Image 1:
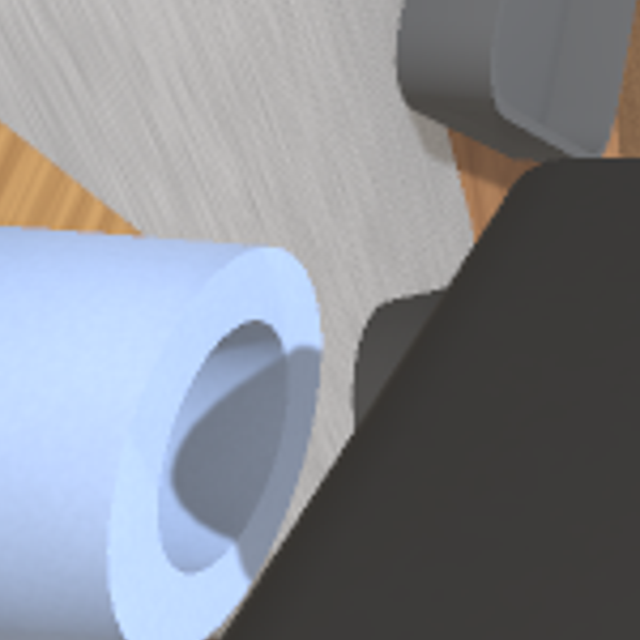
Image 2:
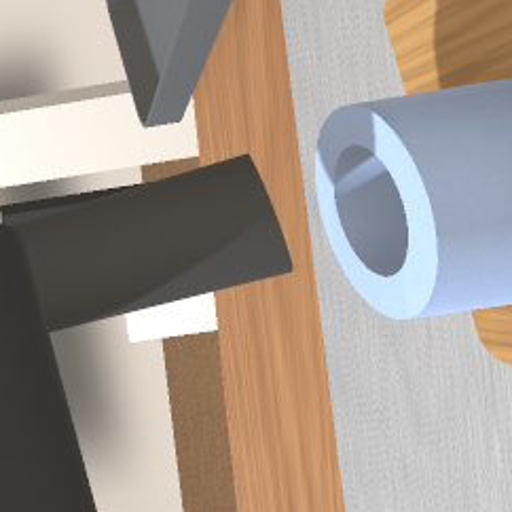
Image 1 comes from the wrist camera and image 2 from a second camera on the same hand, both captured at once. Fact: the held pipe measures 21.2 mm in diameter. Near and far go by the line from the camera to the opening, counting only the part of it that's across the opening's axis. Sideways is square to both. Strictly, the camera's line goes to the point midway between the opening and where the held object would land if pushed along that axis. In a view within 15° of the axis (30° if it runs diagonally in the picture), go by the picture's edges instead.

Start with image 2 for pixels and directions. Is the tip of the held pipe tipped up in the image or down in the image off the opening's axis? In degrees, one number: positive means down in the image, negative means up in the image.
-7
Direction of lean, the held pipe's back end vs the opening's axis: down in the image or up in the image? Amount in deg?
Down, 7°
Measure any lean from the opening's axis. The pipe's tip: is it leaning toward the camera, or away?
toward
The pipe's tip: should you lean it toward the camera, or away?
away
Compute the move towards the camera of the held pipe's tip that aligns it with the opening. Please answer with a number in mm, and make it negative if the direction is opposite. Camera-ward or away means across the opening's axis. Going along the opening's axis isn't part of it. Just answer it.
4.4
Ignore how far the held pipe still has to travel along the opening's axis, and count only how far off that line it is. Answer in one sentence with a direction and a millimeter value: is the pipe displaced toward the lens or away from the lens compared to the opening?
It is displaced 4.4 mm away from the lens.
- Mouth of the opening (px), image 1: (227, 443)
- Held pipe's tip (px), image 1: (403, 412)
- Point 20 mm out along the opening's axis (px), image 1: (448, 459)
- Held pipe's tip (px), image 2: (269, 211)
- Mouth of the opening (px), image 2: (367, 210)
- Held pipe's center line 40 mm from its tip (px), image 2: (48, 272)
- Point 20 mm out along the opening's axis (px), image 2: (244, 228)
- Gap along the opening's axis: 13.9 mm
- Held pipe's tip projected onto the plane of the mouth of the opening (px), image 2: (351, 198)
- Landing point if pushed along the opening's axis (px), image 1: (254, 401)
